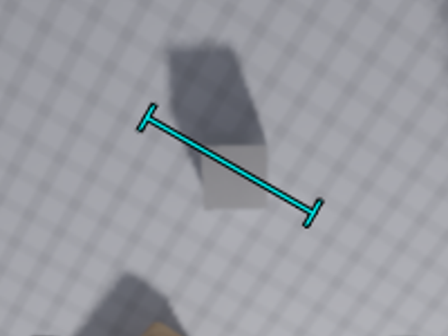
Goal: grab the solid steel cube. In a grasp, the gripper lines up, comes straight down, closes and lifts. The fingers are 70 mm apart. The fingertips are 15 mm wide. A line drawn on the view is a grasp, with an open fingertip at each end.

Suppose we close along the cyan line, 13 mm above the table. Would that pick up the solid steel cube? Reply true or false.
true
